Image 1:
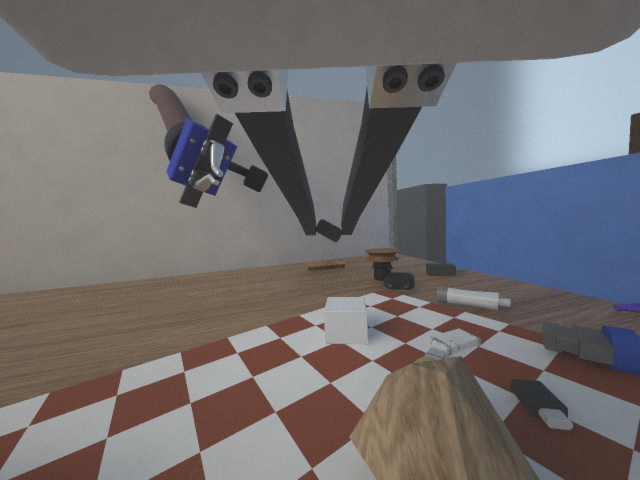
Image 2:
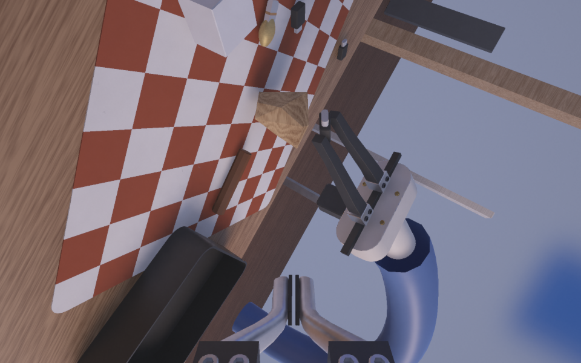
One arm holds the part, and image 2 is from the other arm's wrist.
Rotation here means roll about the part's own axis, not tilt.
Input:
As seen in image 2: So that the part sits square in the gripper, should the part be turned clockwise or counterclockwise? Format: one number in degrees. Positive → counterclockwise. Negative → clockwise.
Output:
-30
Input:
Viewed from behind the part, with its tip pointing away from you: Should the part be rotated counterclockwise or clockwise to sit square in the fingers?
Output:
Counterclockwise
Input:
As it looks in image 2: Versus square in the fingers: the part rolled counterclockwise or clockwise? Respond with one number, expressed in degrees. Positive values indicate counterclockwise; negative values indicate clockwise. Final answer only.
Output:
30
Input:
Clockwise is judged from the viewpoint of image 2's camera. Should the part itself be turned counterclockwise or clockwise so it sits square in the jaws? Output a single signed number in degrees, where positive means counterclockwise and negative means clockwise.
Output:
-30
